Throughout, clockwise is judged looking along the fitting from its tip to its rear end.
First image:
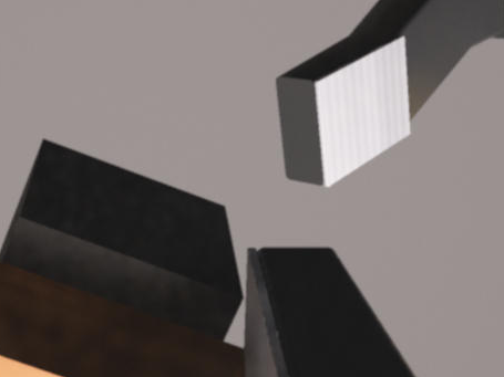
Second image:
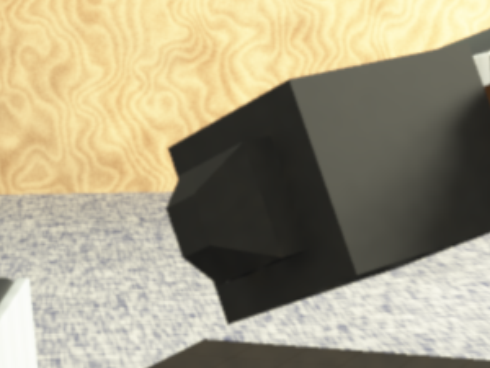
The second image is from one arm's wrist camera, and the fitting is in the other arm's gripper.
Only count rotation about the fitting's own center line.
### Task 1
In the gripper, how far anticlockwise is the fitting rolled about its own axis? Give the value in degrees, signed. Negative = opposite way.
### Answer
22
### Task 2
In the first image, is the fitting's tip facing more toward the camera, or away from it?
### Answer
away
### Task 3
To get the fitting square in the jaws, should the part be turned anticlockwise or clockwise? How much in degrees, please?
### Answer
22 degrees clockwise
